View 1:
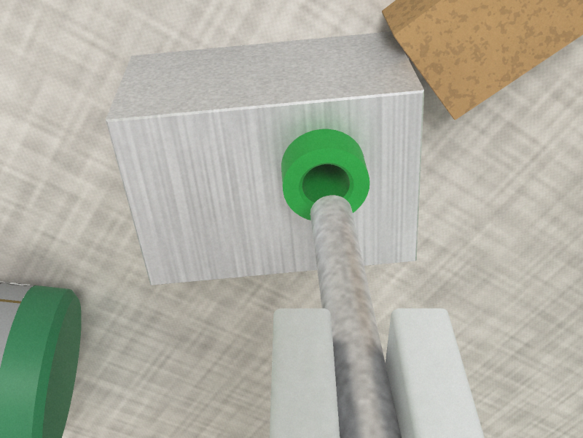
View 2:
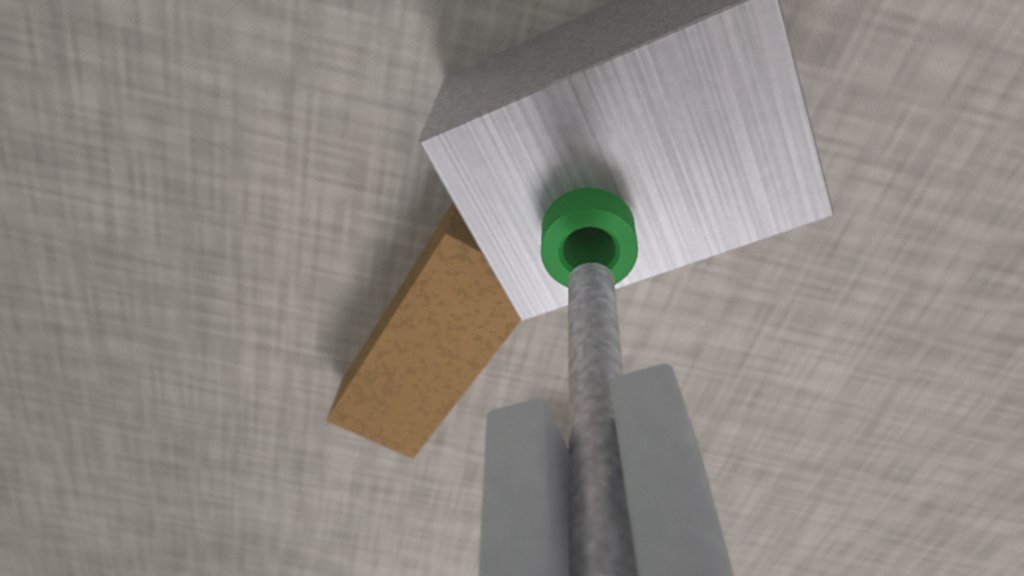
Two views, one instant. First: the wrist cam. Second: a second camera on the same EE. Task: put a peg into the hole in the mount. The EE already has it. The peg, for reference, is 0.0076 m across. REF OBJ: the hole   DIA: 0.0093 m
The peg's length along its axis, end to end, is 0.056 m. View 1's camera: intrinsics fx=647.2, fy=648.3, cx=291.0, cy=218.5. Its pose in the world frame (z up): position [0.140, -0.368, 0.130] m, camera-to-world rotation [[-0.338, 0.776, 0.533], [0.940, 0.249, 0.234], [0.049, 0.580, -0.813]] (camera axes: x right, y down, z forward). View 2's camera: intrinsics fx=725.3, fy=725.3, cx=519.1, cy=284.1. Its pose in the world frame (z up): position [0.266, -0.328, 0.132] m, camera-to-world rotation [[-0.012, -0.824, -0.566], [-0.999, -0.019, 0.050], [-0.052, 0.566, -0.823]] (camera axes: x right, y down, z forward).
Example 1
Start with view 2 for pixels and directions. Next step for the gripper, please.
It's lined up and straight, so guide it straight in.
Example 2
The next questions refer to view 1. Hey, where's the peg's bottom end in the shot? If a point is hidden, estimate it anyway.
(331, 212)
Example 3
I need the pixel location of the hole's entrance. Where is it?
(326, 186)
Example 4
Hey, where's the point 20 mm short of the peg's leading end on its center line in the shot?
(343, 285)
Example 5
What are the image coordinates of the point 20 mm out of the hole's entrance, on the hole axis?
(337, 251)
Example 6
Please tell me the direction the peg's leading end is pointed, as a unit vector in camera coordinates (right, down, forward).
[-0.05, -0.58, 0.81]
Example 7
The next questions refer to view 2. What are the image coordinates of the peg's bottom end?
(591, 282)
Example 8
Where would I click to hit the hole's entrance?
(589, 251)
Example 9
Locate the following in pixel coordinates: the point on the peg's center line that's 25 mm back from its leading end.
(596, 387)
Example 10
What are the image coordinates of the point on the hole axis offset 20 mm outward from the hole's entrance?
(592, 322)
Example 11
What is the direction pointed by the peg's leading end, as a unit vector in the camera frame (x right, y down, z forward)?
[0.05, -0.57, 0.82]
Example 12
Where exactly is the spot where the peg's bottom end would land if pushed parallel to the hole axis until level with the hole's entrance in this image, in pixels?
(589, 252)
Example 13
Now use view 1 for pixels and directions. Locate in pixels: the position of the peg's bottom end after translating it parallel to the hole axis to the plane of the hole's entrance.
(326, 185)
